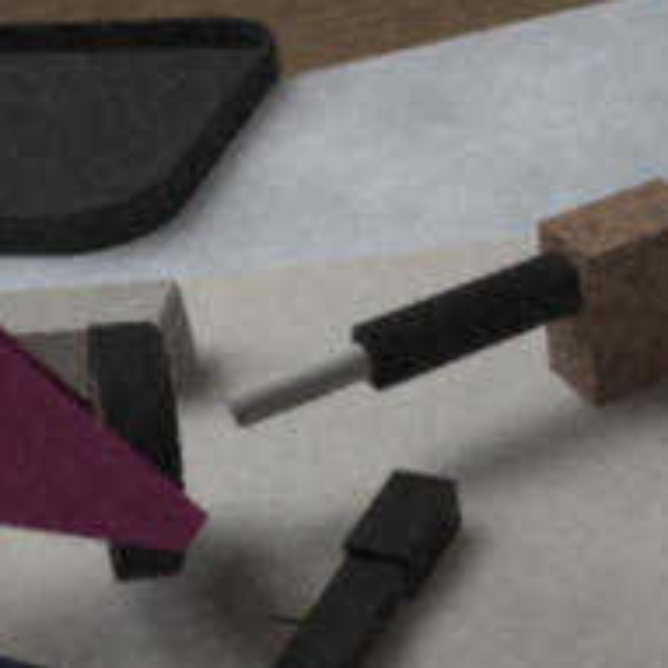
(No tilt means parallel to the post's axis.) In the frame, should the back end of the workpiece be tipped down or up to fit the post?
down
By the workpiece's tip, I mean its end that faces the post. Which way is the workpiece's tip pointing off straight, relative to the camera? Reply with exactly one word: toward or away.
toward
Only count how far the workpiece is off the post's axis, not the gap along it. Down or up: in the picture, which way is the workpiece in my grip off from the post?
down
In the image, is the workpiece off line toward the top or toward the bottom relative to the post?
Toward the bottom
